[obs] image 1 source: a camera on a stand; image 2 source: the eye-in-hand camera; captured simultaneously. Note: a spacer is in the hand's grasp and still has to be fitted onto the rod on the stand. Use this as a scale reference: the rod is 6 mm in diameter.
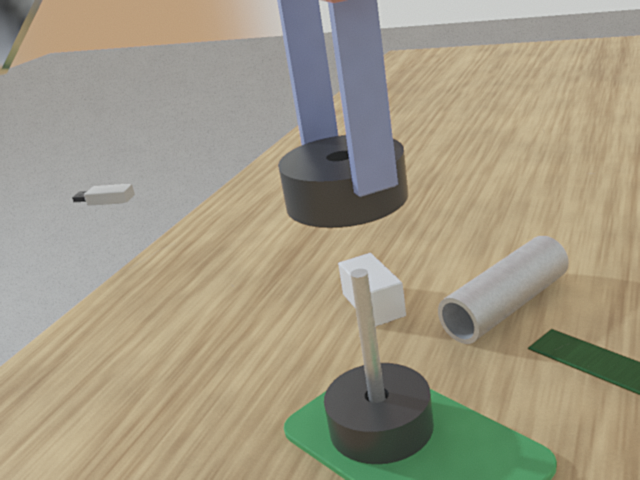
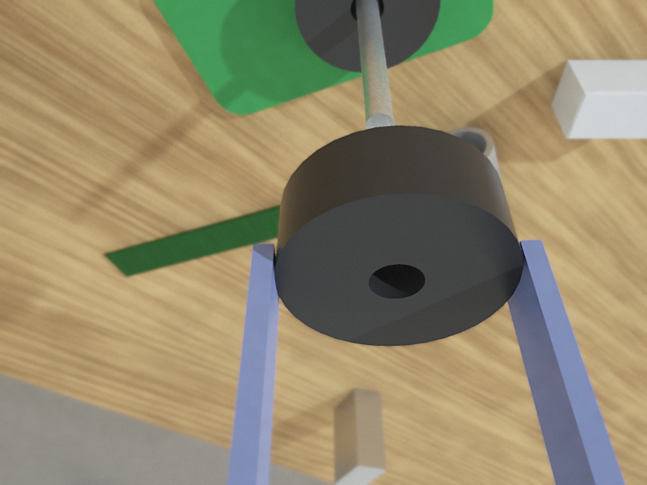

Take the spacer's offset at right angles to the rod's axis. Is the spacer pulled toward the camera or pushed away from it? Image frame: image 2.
pulled
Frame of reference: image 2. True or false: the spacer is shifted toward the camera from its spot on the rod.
True
